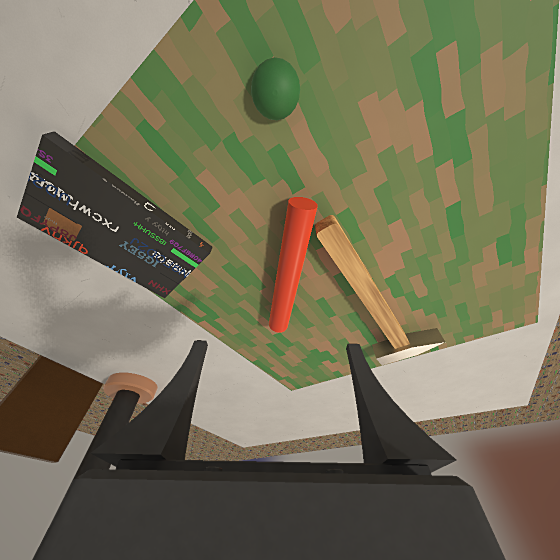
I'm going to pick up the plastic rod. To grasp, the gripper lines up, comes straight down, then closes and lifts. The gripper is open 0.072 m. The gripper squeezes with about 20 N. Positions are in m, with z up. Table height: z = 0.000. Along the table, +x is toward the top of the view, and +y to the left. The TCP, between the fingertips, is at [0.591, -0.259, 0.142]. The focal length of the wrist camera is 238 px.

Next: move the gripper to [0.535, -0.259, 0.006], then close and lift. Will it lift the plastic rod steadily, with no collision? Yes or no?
Yes

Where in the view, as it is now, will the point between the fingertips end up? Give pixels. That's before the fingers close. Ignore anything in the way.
[279, 266]

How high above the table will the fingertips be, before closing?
0.006 m
